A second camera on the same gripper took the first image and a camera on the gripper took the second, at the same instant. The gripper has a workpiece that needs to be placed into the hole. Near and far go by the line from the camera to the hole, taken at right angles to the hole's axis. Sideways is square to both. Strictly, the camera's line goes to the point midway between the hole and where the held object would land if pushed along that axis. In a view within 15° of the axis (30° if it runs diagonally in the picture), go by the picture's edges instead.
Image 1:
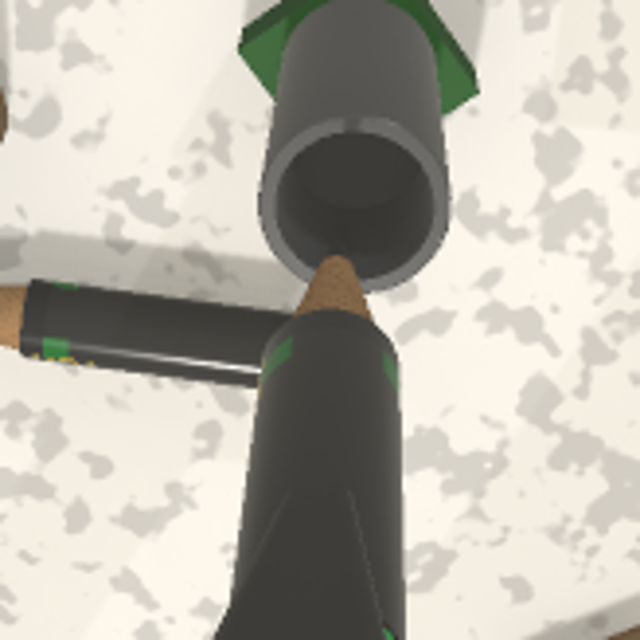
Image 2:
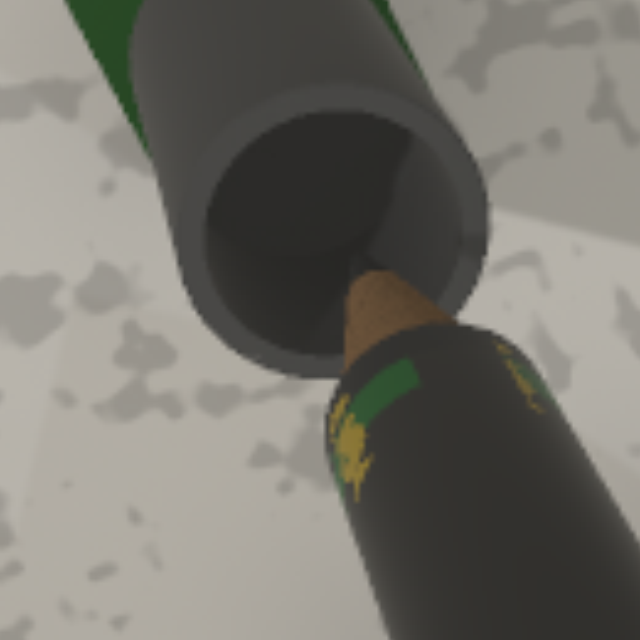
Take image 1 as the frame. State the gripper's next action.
It's lined up and straight, so slide it straight in.
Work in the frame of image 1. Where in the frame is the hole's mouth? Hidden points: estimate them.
(354, 207)
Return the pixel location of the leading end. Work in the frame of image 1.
(337, 244)
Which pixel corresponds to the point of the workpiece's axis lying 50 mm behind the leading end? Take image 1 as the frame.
(328, 408)
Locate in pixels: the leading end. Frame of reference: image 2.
(360, 261)
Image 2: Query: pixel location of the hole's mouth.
(333, 235)
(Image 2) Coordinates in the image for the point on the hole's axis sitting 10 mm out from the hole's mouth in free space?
(347, 268)
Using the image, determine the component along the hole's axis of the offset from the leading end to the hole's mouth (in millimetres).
14.9 mm
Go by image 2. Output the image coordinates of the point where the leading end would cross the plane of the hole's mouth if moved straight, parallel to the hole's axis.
(338, 212)
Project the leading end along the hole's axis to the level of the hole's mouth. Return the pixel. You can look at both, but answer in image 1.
(339, 207)
